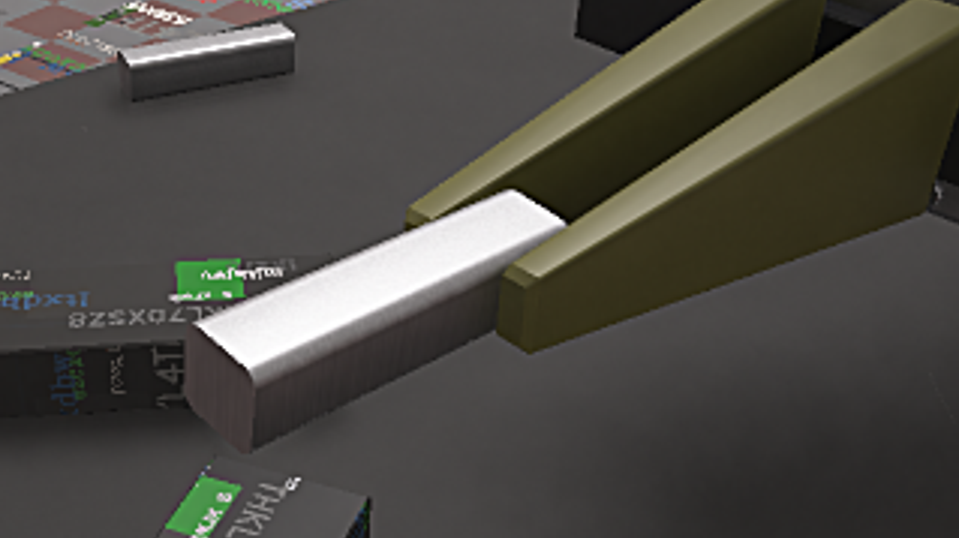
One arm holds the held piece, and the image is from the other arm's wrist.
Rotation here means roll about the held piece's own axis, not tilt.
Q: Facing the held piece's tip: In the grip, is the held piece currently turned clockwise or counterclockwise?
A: Clockwise
